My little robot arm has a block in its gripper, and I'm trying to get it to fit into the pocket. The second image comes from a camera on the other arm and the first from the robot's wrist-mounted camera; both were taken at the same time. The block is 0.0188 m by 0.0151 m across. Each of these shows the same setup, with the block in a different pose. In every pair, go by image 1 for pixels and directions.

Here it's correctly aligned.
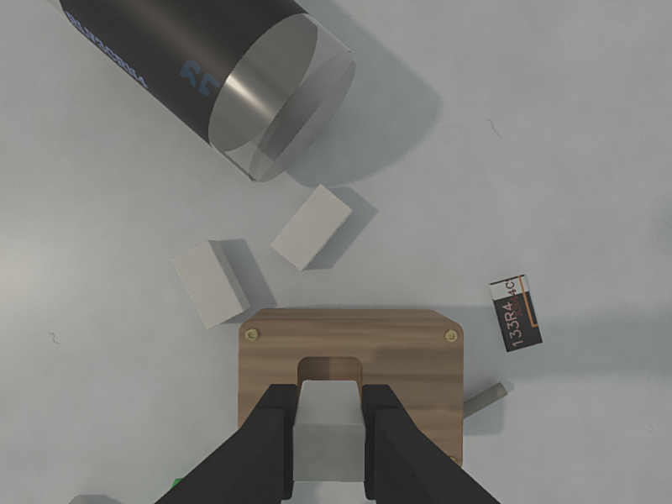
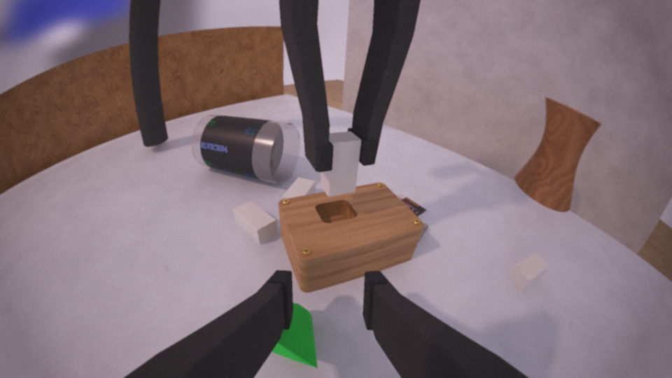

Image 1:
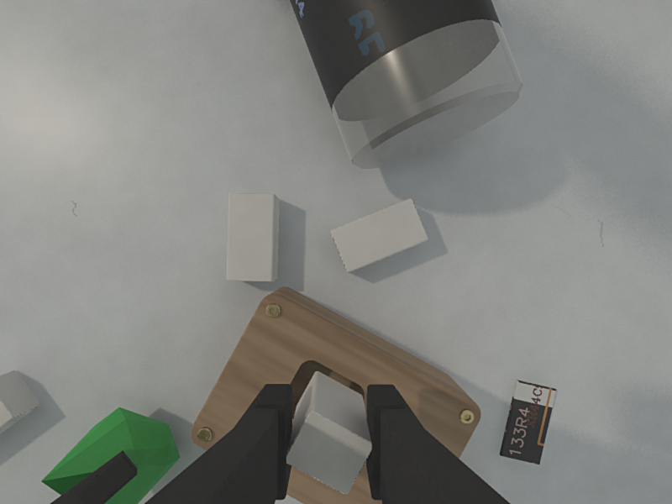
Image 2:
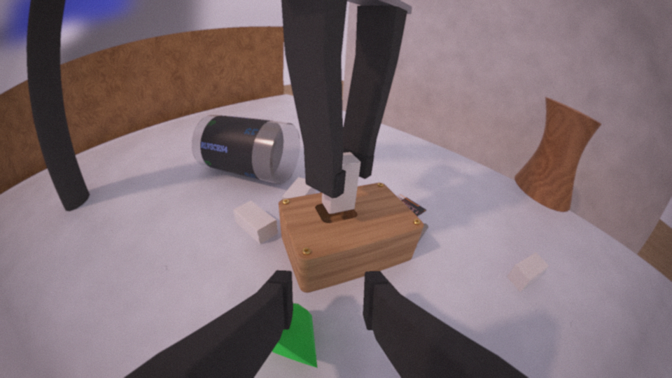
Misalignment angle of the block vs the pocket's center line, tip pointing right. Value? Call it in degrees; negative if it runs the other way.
0

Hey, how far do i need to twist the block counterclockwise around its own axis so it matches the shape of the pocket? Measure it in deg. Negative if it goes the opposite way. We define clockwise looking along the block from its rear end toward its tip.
0

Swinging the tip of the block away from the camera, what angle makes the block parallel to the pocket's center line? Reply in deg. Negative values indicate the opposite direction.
0

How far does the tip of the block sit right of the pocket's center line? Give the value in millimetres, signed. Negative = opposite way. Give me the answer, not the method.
2.5

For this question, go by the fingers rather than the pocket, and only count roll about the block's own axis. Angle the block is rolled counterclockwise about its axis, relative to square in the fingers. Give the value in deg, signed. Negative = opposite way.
-28

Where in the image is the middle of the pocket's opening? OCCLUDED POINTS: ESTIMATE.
(322, 400)

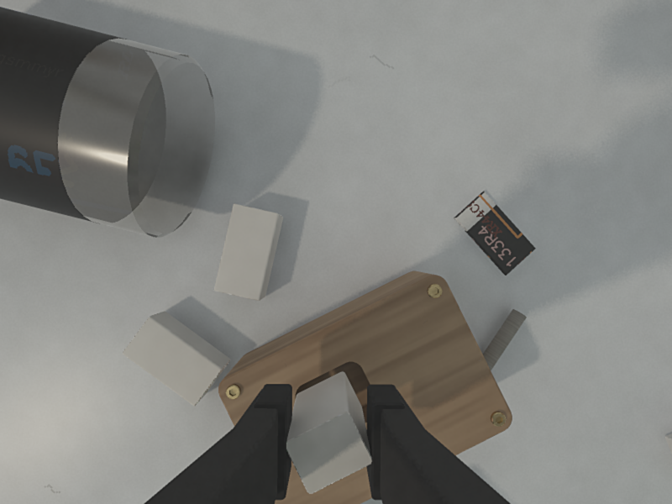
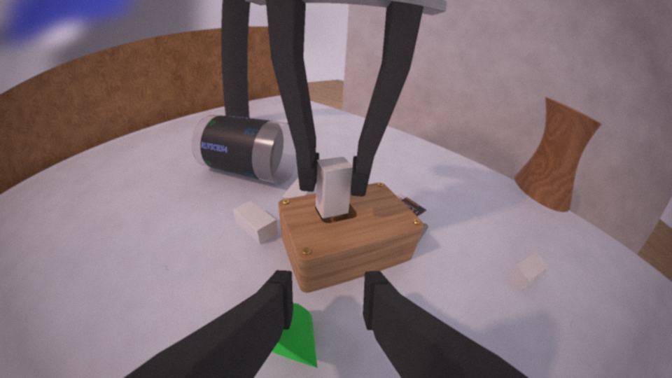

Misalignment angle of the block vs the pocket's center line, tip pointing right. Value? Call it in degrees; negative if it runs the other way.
0

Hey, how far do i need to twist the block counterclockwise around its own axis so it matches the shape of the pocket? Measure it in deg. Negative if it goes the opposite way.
0

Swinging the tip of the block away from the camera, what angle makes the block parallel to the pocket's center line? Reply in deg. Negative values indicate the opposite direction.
0

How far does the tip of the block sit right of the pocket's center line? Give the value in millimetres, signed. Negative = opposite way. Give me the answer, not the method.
-3.0

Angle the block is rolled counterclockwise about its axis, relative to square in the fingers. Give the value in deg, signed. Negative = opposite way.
27

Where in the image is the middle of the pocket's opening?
(337, 401)

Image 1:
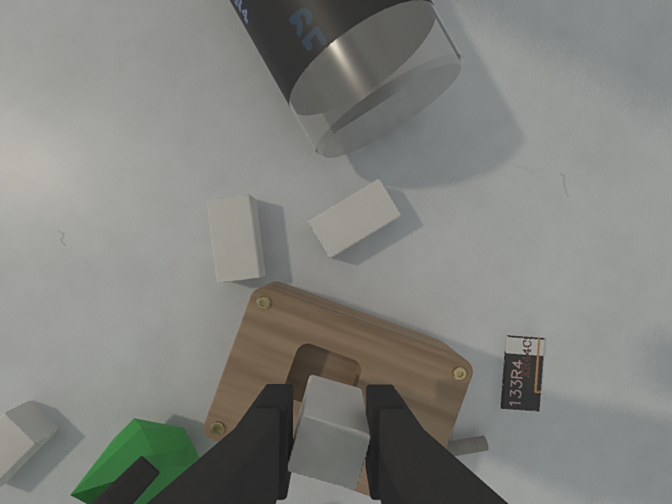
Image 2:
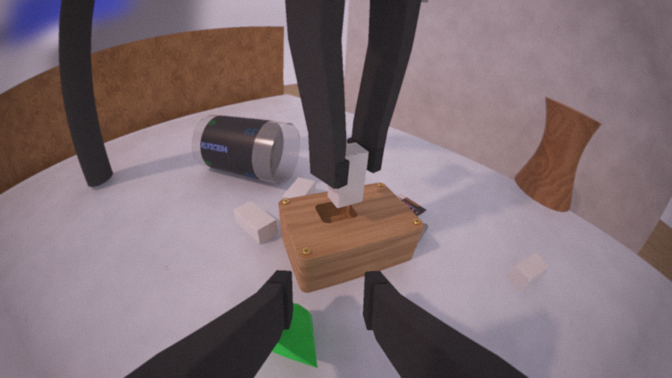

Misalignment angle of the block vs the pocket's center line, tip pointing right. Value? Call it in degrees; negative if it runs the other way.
0

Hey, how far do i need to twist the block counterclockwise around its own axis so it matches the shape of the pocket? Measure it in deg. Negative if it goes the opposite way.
-4

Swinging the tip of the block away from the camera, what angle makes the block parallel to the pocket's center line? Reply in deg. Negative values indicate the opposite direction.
0

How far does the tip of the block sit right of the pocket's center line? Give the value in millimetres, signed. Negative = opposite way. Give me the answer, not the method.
3.0

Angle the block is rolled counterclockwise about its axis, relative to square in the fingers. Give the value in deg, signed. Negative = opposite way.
-15

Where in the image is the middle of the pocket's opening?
(322, 379)
